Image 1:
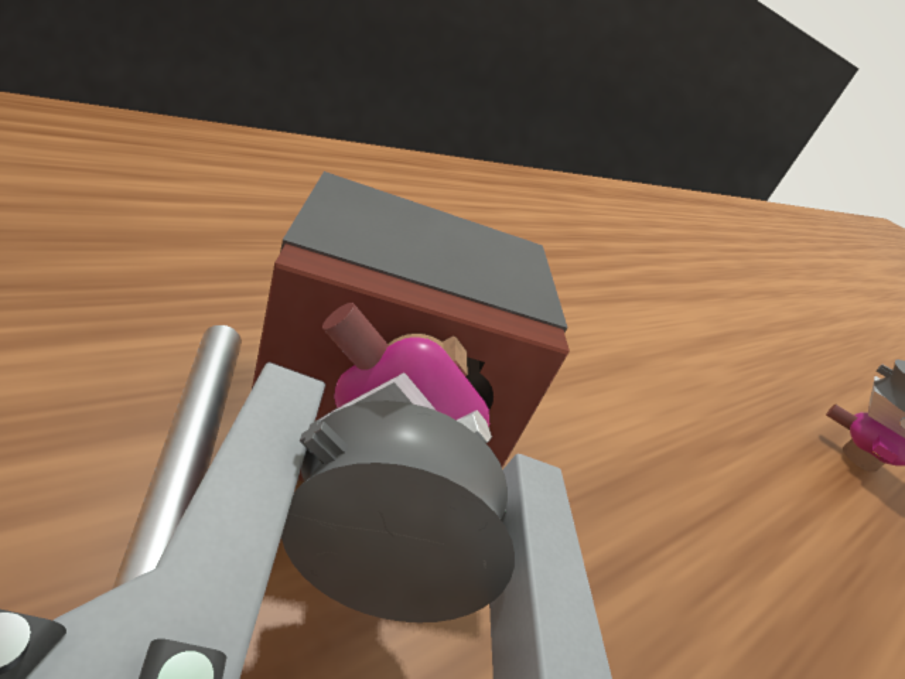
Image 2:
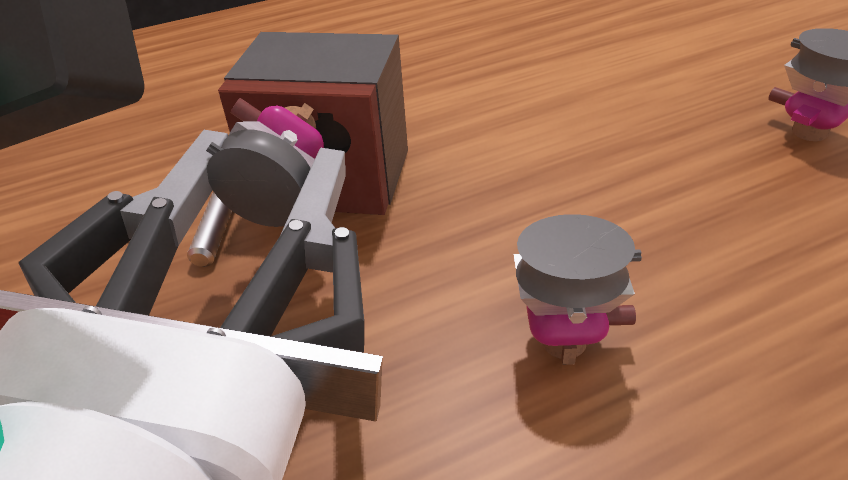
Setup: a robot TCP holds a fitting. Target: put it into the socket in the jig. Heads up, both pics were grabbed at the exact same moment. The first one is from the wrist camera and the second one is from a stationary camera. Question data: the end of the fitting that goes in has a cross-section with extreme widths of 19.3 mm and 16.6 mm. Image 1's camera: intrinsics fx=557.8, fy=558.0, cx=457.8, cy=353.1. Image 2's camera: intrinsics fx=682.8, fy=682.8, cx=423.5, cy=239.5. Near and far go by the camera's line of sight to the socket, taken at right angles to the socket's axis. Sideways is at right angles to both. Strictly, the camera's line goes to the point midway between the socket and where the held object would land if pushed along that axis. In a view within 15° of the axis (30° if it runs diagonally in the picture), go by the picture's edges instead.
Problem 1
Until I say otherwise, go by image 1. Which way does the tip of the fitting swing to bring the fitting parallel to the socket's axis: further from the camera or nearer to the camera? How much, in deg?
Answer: 2 degrees nearer
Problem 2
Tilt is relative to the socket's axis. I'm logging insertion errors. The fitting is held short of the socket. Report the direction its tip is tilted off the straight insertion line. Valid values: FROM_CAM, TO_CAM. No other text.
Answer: FROM_CAM
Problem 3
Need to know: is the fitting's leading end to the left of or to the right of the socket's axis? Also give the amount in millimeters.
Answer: 8.3 mm left
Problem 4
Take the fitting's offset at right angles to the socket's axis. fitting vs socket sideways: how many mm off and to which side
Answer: 8.3 mm, left
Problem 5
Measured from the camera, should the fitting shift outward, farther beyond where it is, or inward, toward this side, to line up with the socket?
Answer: Outward
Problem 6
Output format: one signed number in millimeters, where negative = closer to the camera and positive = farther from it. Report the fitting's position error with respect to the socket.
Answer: -11.7
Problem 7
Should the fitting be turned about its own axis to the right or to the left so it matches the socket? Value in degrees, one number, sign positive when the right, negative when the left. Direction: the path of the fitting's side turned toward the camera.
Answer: -38
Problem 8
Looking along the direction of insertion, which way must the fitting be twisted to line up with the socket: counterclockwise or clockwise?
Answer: counterclockwise
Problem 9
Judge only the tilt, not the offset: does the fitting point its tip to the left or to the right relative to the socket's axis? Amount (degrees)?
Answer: 0 degrees
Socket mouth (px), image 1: (453, 397)
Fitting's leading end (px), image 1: (417, 365)
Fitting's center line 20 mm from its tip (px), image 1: (412, 426)
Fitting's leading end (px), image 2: (297, 123)
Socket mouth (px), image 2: (329, 138)
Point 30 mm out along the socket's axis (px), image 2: (308, 180)
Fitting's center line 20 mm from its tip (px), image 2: (281, 148)
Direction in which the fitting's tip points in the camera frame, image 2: [0.17, -0.63, 0.76]
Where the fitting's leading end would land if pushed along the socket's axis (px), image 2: (299, 118)
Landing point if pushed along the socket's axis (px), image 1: (418, 355)
